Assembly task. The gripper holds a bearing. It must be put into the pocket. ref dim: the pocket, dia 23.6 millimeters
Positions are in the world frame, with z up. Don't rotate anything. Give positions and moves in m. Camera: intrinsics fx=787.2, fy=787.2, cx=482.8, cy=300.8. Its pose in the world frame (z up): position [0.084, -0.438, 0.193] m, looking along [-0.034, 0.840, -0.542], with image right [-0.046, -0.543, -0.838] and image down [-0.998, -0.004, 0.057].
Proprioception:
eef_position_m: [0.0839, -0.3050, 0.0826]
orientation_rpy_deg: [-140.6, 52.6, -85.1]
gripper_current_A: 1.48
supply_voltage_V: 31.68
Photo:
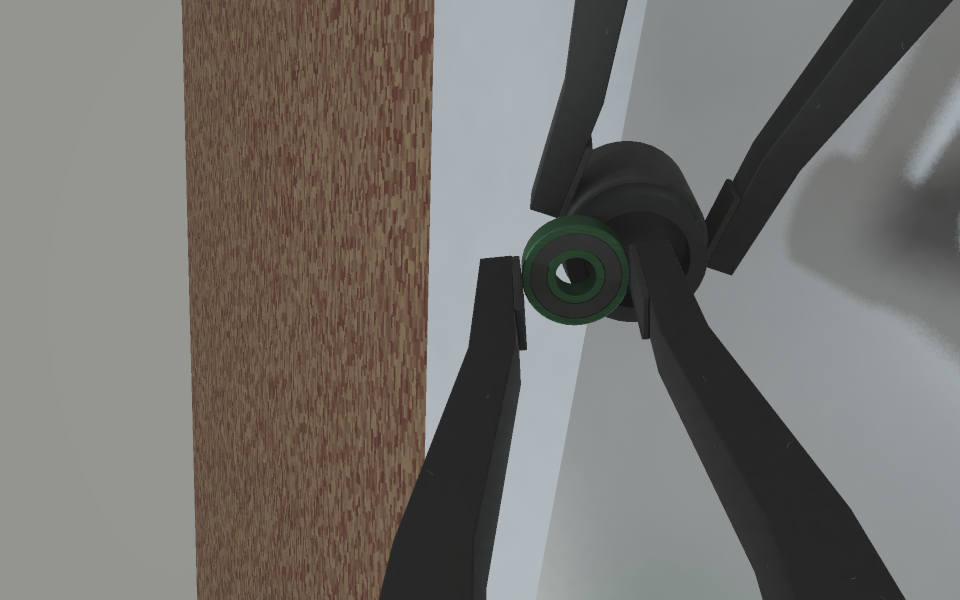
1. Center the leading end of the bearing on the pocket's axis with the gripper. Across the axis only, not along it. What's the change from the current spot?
[-0.0006, -0.0086, -0.0112]
